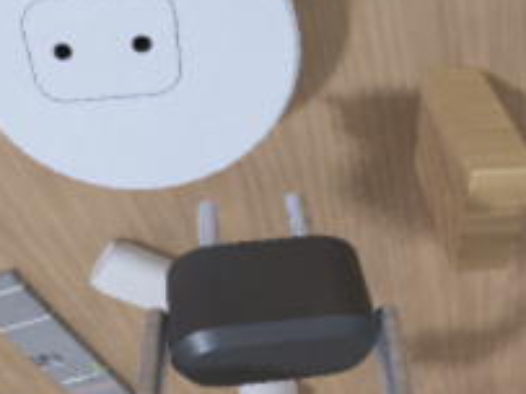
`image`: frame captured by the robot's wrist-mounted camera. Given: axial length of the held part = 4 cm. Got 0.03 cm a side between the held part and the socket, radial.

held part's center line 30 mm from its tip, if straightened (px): [257, 314]
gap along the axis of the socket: 0.0311 m
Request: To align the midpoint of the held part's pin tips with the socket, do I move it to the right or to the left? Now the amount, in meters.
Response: left, 0.0364 m
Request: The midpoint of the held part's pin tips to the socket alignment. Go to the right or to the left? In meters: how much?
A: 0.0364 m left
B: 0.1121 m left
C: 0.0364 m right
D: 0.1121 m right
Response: A
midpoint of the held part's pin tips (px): [250, 202]
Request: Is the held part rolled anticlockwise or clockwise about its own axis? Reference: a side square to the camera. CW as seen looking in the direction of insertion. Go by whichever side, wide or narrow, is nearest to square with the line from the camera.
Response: clockwise
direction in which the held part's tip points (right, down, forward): [-0.11, -0.80, 0.58]
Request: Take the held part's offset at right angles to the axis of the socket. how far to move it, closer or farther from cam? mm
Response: closer, 16.9 mm
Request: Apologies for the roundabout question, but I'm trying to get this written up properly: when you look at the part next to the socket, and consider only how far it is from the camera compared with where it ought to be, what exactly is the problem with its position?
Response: It's too far from the camera
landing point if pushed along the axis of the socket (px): [245, 119]
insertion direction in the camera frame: [-0.03, -0.78, 0.62]
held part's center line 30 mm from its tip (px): [270, 317]
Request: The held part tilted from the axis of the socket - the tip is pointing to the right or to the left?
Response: left
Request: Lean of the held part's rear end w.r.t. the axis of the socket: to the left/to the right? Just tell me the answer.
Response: right
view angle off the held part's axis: 45 degrees
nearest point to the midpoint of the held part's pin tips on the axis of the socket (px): [77, 122]
